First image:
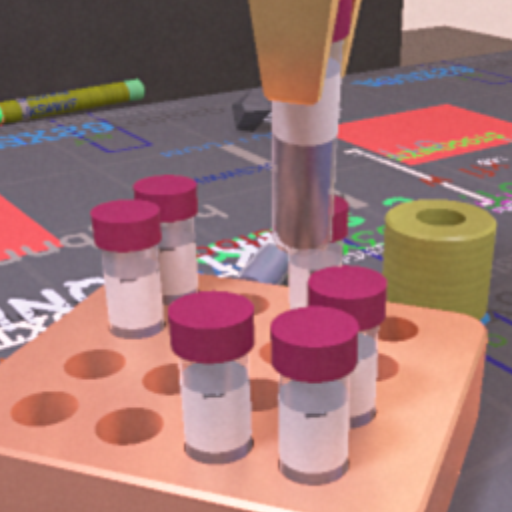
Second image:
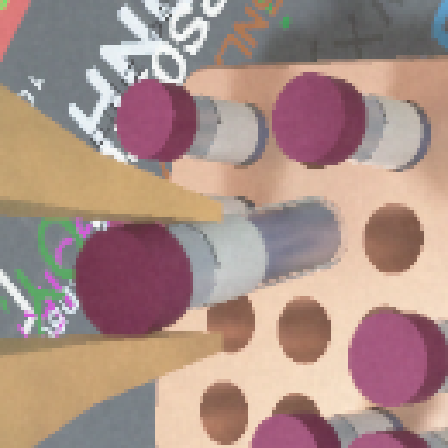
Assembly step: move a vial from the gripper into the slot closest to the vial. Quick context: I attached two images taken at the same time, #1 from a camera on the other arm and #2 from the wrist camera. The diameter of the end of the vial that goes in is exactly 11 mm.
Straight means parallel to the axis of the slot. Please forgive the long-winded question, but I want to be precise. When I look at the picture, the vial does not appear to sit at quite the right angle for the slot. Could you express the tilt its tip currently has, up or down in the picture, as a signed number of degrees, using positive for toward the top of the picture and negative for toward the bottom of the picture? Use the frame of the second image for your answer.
+10°

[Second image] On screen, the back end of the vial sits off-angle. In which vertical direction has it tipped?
Down

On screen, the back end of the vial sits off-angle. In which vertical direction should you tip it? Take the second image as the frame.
Up

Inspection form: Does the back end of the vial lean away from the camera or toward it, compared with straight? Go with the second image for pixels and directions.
The back end leans 5° toward the camera.

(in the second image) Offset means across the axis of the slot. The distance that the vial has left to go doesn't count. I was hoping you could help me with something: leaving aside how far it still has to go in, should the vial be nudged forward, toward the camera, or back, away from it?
back
